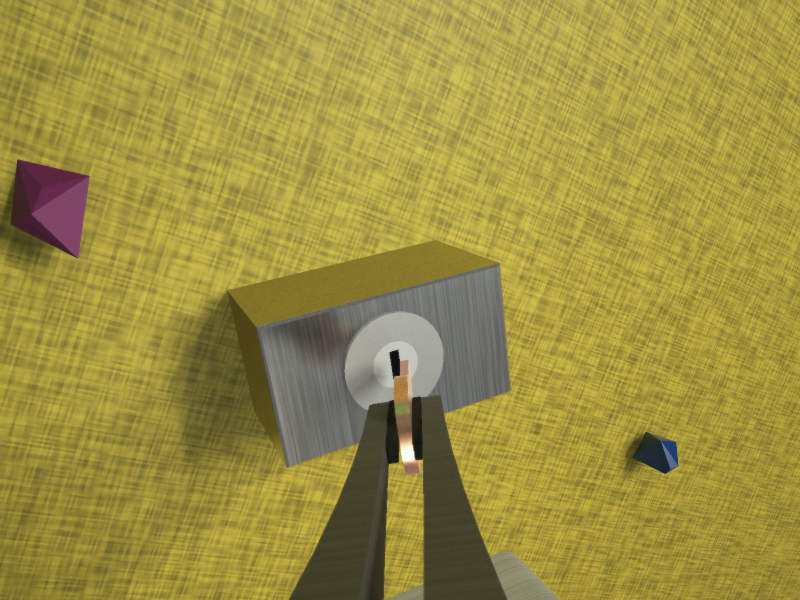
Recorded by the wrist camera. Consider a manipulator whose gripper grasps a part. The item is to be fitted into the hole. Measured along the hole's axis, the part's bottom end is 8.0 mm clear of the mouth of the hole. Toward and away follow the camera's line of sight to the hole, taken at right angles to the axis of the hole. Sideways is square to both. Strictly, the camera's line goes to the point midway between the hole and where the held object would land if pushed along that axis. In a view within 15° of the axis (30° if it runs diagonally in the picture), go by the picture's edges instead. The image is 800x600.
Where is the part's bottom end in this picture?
x=406, y=369
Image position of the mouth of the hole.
x=395, y=364
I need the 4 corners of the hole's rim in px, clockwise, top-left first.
x=389, y=352, x=398, y=349, x=402, y=376, x=393, y=379
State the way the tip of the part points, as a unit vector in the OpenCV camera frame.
[0.00, -0.30, 0.95]
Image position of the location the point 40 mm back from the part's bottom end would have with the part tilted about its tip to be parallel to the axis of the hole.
x=479, y=427
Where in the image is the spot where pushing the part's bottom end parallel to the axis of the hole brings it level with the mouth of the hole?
x=394, y=360
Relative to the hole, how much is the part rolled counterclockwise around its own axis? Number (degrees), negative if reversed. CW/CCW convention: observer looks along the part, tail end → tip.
1
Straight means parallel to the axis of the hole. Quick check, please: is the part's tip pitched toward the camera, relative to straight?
No
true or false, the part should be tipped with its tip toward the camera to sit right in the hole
true
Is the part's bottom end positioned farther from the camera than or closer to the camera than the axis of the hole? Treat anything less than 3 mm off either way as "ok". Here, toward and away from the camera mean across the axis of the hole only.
ok
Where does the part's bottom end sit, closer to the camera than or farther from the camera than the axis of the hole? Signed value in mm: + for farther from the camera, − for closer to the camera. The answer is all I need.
-1.1
